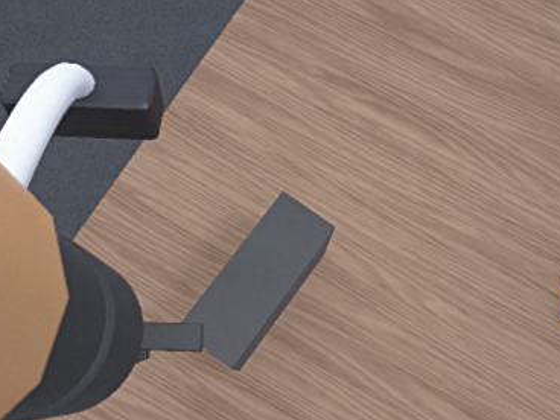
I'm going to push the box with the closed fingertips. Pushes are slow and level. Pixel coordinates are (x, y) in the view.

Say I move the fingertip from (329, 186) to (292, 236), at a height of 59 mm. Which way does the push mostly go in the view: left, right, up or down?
down

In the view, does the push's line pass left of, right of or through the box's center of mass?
Through it

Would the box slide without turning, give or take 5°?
Yes.
